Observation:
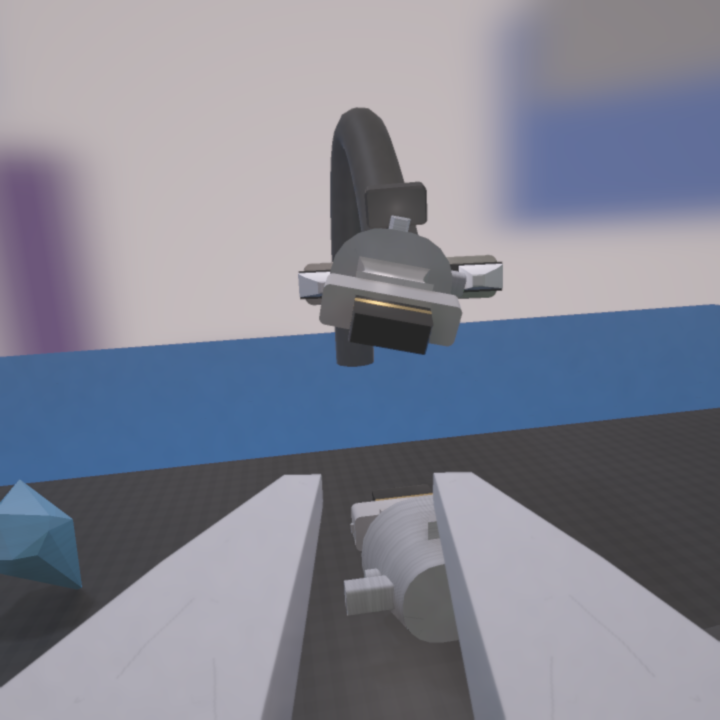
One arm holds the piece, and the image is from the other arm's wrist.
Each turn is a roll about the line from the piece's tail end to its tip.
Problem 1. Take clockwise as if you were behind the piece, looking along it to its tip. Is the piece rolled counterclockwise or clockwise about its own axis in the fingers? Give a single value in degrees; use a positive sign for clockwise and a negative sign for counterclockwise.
-13.5
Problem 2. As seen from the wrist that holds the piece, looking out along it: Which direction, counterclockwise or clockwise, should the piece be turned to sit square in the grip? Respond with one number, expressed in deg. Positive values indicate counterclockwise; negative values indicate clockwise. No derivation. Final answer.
-13.5
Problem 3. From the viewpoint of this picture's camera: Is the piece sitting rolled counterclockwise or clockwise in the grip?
Clockwise
